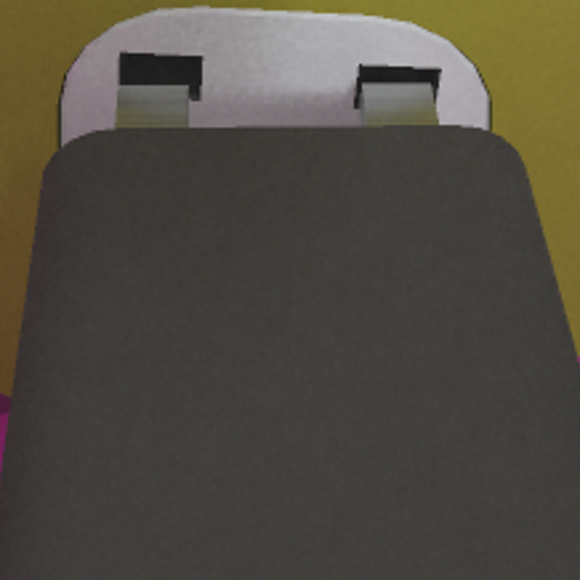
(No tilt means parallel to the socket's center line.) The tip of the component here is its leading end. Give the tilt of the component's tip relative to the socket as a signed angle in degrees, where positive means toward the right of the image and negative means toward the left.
-2°
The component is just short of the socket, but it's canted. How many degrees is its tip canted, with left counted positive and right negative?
+2°
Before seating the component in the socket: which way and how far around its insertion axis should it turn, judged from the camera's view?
clockwise 3°
